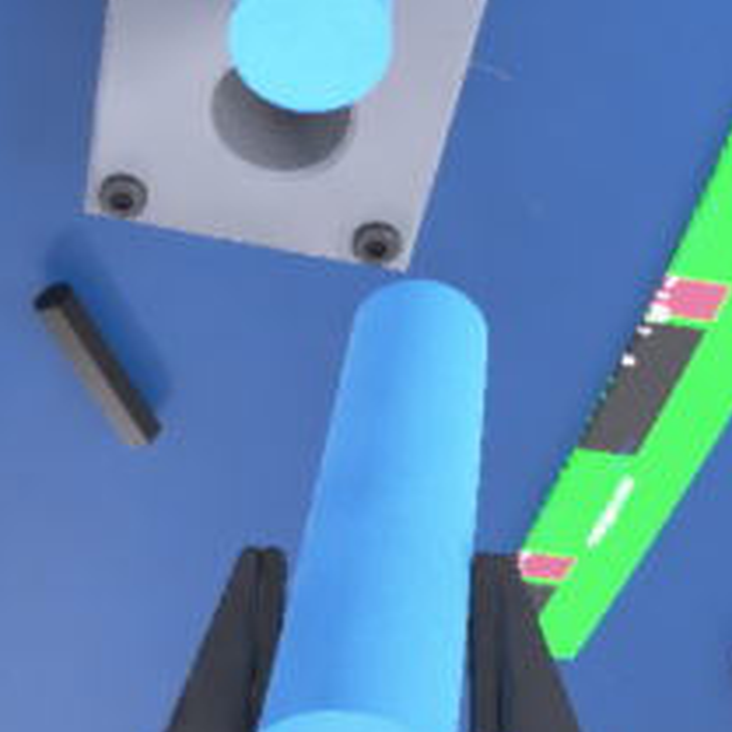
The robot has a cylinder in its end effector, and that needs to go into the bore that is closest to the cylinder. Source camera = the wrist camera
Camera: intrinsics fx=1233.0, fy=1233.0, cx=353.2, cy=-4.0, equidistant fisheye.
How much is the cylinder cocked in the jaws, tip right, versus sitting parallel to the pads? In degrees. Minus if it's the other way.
6

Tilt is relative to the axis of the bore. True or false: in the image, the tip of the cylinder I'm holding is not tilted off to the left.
True

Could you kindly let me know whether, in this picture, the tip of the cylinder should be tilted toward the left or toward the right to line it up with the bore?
The tip should be tilted toward the left.

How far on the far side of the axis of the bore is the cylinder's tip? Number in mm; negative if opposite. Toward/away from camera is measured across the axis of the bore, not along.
10

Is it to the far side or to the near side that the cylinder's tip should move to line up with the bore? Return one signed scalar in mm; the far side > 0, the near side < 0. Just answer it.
-10

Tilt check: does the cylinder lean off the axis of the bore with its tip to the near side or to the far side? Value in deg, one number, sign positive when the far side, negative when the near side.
6

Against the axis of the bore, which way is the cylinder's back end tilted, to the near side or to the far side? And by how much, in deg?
Near side, 6°
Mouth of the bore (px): (279, 117)
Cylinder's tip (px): (420, 335)
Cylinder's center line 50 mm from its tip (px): (368, 667)
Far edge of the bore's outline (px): (279, 175)
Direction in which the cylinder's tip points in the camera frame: [0.13, -0.34, 0.93]
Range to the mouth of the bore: 16.4 cm
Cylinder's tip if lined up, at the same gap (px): (260, 260)
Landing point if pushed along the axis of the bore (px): (415, 188)
